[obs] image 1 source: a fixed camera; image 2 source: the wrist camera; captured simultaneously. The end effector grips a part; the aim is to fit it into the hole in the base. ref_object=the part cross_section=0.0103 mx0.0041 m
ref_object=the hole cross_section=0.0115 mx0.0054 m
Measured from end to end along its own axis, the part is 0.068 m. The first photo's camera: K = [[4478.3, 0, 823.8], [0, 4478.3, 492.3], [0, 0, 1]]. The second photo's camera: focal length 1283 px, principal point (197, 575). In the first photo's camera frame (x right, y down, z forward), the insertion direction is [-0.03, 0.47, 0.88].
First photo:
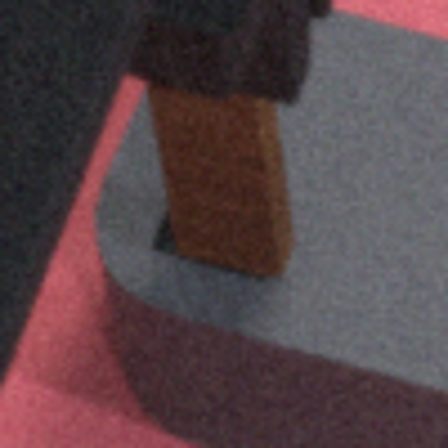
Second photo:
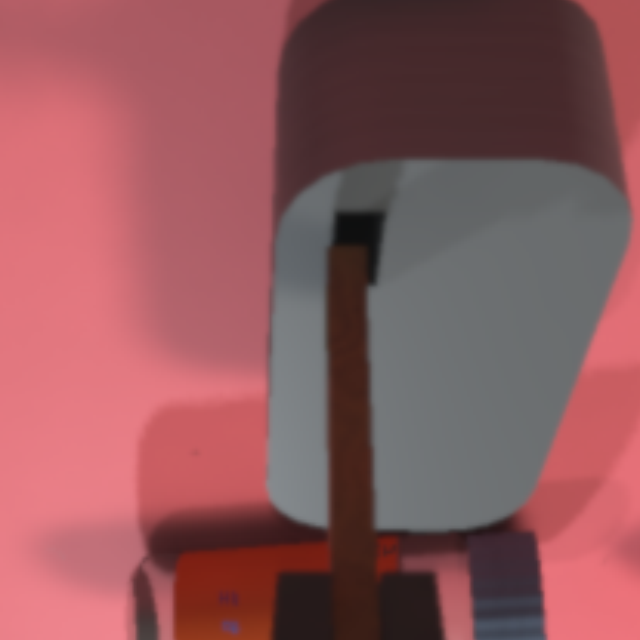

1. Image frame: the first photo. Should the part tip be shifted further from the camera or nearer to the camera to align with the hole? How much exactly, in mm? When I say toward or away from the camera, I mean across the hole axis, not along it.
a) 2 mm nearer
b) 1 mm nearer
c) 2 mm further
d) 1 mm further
c

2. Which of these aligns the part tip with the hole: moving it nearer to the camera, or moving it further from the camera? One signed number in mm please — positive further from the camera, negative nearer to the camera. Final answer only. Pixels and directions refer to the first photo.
2

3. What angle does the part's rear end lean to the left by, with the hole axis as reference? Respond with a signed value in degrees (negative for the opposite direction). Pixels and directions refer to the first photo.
0

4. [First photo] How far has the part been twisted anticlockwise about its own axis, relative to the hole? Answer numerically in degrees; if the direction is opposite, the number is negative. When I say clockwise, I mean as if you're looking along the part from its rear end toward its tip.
3
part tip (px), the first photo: (236, 248)
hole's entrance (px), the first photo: (217, 242)
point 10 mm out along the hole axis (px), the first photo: (207, 186)
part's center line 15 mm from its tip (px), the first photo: (222, 162)
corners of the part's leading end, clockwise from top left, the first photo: (190, 218), (295, 242), (282, 279), (177, 254)
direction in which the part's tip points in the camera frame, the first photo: [-0.03, 0.47, 0.88]
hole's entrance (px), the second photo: (356, 250)
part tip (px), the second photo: (344, 279)
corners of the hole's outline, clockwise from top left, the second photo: (334, 210), (387, 211), (376, 286), (327, 286)
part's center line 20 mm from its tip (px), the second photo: (348, 432)
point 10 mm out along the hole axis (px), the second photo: (358, 323)
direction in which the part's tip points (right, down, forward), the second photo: [0.03, -0.88, 0.47]
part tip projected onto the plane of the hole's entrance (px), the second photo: (344, 265)
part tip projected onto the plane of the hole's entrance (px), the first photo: (238, 258)
